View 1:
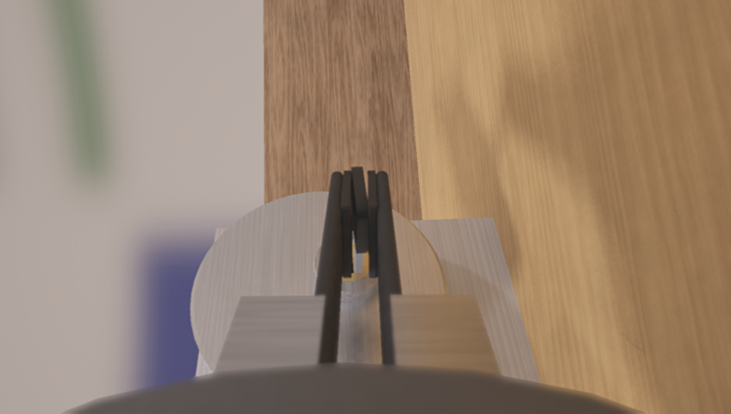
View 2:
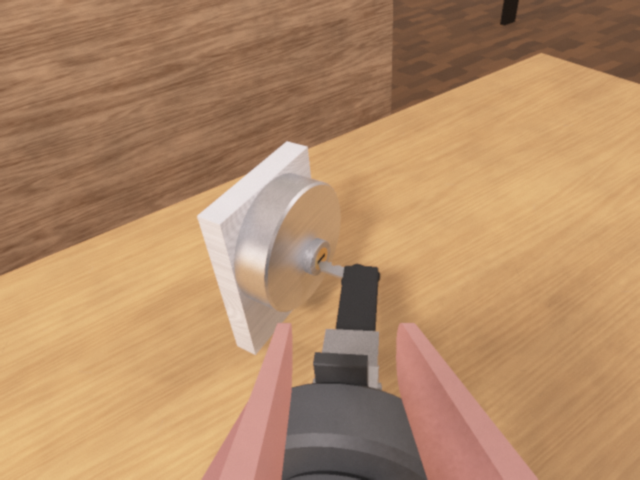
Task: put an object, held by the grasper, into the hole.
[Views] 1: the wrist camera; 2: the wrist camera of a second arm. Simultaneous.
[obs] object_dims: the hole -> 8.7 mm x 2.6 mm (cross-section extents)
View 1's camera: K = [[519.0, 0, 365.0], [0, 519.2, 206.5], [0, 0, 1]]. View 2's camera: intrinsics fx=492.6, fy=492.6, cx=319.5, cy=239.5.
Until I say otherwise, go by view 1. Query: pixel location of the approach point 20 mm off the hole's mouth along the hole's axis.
[349, 222]
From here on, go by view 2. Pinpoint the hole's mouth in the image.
[321, 258]
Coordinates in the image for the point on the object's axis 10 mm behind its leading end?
[334, 269]
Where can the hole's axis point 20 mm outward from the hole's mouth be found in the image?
[350, 269]
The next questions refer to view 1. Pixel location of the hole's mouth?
[348, 261]
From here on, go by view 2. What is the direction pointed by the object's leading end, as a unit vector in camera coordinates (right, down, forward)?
[-0.85, -0.30, 0.44]
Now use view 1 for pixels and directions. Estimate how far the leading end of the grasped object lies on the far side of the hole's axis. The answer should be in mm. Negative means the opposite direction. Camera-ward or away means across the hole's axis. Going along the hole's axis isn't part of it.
-2.0
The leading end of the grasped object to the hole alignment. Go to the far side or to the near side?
Far side
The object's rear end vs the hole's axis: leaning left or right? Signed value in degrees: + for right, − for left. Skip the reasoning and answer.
0
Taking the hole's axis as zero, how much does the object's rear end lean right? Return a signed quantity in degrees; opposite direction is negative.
0
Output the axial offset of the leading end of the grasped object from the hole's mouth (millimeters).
0.2
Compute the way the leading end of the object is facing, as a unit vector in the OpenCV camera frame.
[-0.03, 0.64, 0.77]
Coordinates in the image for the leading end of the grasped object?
[357, 267]
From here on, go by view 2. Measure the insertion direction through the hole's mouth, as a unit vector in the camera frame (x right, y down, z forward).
[-0.85, -0.30, 0.44]
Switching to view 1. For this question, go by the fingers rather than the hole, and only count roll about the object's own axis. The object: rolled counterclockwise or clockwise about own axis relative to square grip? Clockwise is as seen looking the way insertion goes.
Counterclockwise
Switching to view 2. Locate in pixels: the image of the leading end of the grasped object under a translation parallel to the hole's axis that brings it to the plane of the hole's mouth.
[319, 263]
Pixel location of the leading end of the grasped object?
[319, 264]
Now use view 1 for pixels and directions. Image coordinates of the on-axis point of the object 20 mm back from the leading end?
[358, 227]
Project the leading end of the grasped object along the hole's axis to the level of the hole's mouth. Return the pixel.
[357, 267]
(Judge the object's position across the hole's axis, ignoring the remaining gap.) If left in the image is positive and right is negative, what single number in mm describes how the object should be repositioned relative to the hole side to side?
+2.7 mm
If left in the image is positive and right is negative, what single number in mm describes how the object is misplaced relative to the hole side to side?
-2.7 mm
